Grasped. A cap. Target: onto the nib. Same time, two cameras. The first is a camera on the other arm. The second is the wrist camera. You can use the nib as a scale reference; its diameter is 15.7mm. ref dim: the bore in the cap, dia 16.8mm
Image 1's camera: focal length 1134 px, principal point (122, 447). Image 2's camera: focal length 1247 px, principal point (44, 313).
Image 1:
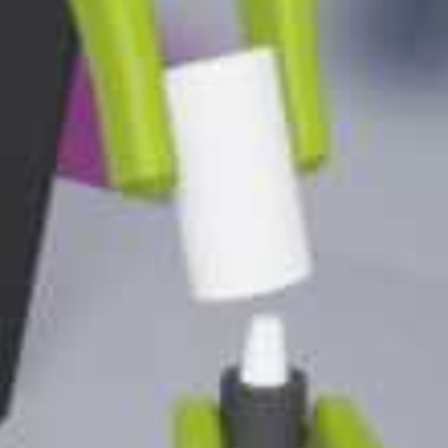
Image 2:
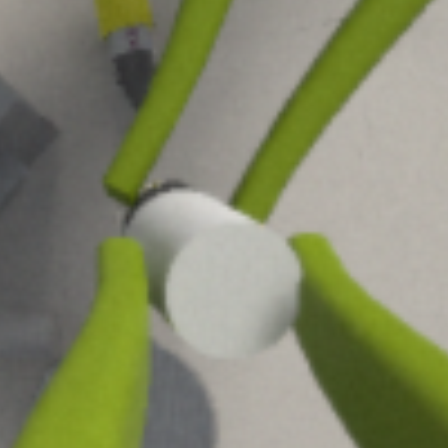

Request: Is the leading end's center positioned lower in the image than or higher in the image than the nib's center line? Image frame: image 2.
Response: lower

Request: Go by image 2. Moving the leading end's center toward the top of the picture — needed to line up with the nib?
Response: yes

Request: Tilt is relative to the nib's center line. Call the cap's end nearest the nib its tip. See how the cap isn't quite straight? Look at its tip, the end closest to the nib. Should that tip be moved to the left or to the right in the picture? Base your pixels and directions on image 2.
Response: Right

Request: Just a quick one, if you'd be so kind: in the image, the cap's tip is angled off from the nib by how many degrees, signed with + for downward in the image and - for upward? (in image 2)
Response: -10°

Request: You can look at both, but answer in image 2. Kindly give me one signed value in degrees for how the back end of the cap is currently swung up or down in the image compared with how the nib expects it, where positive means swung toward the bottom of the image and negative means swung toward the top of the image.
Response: +10°
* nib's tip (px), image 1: (266, 318)
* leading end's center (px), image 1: (252, 282)
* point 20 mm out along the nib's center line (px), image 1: (271, 192)
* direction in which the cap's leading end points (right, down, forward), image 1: [0.22, 0.92, 0.33]
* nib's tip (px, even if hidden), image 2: (176, 224)
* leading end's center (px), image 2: (180, 248)
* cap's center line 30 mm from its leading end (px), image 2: (226, 285)
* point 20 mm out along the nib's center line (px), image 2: (185, 222)
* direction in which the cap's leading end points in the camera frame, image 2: [-0.11, -0.22, 0.97]
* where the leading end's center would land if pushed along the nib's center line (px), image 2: (178, 248)
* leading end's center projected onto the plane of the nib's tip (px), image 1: (251, 311)
